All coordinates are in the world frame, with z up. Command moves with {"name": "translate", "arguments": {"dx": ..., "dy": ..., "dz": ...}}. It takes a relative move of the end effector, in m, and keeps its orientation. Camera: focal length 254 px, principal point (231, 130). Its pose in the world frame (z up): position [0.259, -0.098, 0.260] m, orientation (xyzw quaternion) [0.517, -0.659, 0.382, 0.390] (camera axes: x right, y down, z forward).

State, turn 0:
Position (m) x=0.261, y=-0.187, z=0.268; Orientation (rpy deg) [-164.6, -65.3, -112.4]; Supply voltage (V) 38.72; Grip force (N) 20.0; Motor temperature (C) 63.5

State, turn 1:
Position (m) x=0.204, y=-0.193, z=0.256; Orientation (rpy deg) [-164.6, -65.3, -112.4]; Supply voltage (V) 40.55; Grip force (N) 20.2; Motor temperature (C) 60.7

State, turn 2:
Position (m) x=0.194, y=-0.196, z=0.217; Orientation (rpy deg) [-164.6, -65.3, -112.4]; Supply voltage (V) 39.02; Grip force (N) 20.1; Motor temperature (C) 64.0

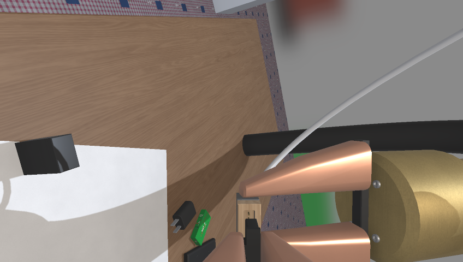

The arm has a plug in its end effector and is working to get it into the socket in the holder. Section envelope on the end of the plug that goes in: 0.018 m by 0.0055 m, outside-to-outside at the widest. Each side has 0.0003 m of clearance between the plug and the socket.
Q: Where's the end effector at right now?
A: x=0.194, y=-0.196, z=0.217
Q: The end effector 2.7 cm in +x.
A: {"name": "translate", "arguments": {"dx": 0.027, "dy": 0.000, "dz": 0.000}}
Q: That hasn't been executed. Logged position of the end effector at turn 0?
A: x=0.261, y=-0.187, z=0.268
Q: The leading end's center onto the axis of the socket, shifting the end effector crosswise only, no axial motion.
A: {"name": "translate", "arguments": {"dx": 0.000, "dy": 0.000, "dz": 0.000}}
